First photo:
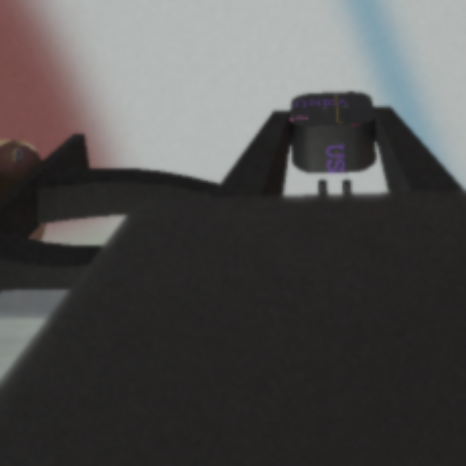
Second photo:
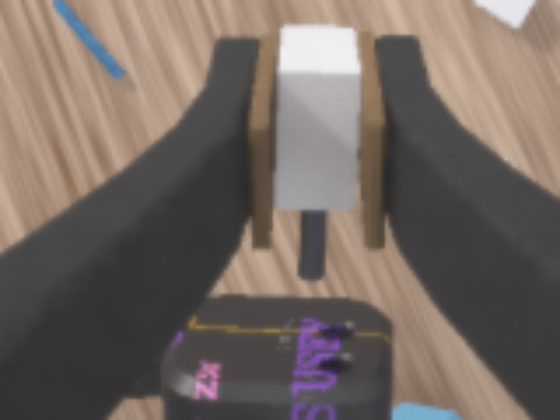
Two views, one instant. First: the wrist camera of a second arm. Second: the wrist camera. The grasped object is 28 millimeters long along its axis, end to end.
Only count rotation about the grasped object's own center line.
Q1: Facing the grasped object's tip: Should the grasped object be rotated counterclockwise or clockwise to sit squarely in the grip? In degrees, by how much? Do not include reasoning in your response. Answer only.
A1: 0 degrees

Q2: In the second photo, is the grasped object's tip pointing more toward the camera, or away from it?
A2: Away
